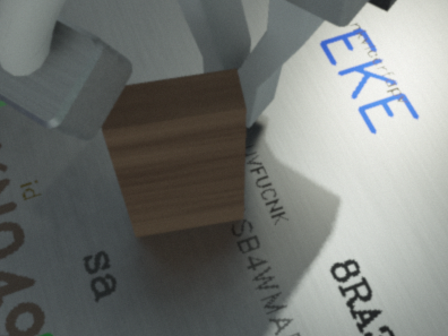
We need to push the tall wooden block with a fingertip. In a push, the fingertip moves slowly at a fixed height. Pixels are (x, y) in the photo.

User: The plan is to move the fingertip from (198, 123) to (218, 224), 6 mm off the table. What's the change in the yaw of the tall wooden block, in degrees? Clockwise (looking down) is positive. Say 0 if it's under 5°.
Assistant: 46

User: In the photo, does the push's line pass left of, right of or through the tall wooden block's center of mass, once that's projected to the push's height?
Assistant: Right of it

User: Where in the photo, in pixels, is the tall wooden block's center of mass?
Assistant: (180, 162)

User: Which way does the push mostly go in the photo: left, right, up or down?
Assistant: down
